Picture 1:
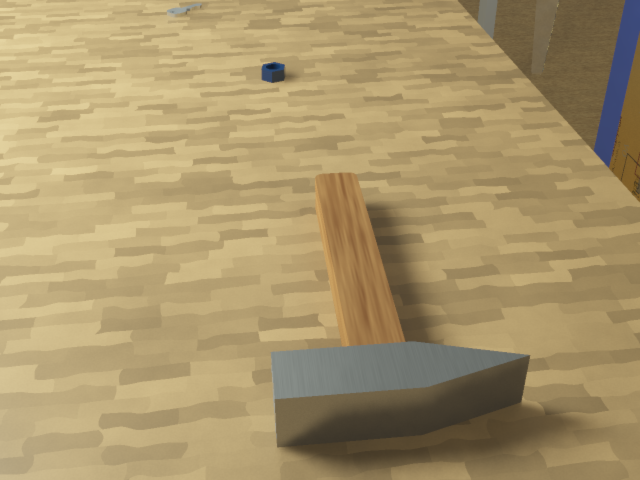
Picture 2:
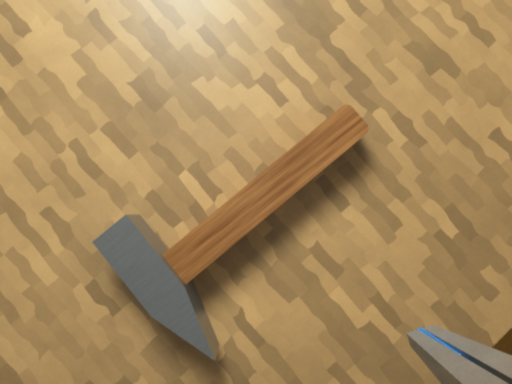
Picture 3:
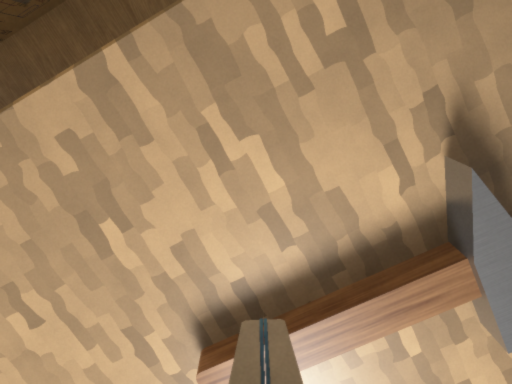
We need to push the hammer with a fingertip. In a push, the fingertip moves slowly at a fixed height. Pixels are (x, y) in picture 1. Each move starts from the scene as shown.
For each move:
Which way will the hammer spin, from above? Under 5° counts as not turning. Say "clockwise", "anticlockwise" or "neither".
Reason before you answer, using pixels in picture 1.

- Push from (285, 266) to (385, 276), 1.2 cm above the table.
Center of mass: (374, 377)
Looking along the push, its line passes 8.0 cm left of the center of mass.
Pushing on the left turns it clockwise.
Answer: clockwise

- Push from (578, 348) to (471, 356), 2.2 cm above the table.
Center of mass: (374, 377)
The line of the push goes through the center of mass.
That leaves almost no lever to turn it.
Answer: neither

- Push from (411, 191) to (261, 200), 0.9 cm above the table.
Center of mass: (374, 377)
Looking along the push, its line passes 16.9 cm right of the center of mass.
Pushing on the right turns it counterclockwise.
Answer: anticlockwise
